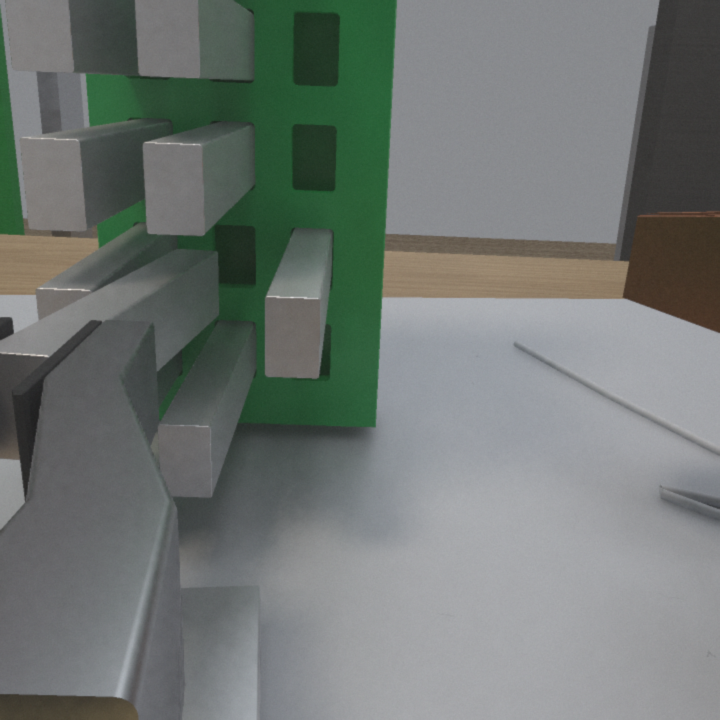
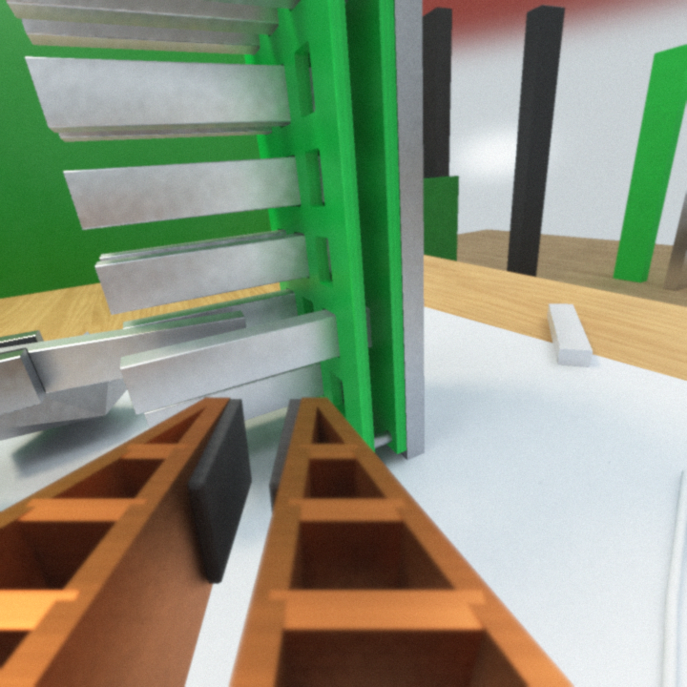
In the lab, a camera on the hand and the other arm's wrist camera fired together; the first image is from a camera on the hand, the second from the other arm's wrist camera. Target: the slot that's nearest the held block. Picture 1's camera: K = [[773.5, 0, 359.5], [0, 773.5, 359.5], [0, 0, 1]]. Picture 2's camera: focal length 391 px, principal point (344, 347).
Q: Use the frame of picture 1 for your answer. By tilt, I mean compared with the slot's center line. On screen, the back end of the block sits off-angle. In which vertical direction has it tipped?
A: Up
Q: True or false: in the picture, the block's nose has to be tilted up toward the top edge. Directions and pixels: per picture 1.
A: True
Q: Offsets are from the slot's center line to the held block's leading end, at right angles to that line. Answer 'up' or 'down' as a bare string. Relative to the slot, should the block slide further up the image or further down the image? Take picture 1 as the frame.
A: up
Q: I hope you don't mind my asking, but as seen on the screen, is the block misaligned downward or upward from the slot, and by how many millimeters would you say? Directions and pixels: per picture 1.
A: Downward, 1 mm
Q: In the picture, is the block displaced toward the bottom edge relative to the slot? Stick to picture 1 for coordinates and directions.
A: Yes
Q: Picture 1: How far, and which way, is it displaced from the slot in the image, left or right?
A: 5 mm left
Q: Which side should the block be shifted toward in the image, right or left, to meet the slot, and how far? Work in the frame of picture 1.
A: Right, 5 mm
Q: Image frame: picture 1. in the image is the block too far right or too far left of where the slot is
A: too far left
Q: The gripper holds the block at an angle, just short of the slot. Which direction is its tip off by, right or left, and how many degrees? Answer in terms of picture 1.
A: Right, 6 degrees
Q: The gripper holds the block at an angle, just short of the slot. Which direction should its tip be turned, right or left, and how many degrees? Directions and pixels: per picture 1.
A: Left, 6 degrees
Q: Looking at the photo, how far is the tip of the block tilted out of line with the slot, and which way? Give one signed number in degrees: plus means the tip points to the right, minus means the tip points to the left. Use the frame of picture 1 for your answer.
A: 6°
